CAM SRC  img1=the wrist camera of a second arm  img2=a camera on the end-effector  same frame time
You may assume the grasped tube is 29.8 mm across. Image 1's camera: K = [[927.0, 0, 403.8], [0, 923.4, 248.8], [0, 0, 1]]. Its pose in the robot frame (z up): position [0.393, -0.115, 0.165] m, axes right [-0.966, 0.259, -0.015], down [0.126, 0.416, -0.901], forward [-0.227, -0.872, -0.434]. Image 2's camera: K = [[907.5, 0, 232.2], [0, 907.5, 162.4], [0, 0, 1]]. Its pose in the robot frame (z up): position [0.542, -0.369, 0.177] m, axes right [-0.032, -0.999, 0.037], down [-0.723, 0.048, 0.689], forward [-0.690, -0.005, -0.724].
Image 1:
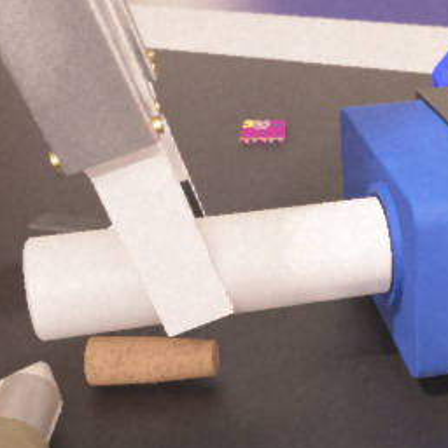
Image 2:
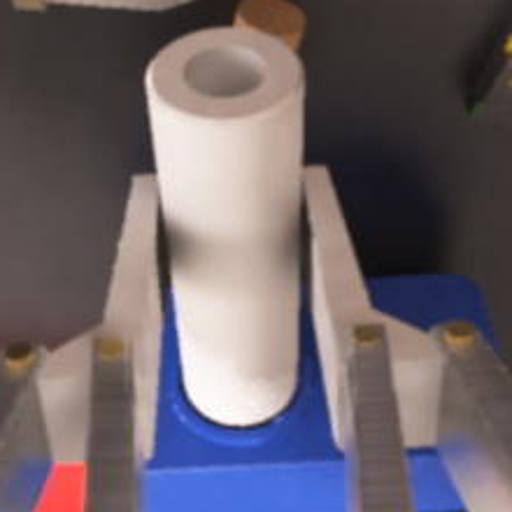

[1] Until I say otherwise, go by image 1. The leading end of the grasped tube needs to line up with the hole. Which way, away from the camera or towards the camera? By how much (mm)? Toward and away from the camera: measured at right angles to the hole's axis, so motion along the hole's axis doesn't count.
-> 0.0 mm

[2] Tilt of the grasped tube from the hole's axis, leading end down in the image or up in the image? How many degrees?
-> 0°

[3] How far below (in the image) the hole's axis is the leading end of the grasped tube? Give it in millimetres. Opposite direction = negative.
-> 0.0

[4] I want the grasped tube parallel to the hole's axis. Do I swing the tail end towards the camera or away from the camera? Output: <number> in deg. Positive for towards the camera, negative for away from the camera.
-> 0

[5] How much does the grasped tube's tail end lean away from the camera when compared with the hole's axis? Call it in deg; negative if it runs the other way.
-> 0
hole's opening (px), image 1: (380, 244)
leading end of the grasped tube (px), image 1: (379, 244)
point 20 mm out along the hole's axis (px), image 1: (316, 252)
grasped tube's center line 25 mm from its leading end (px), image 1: (299, 255)
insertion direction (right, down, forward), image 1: [0.96, -0.13, 0.23]
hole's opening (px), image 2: (240, 374)
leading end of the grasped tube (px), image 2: (241, 374)
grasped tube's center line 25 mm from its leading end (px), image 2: (237, 317)
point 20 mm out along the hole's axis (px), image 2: (238, 329)
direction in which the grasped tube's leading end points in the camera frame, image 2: [0.04, 0.72, 0.69]
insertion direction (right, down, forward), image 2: [0.03, 0.72, 0.69]
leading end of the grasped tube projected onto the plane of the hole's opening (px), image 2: (241, 374)
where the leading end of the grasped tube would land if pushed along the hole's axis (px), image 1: (380, 244)
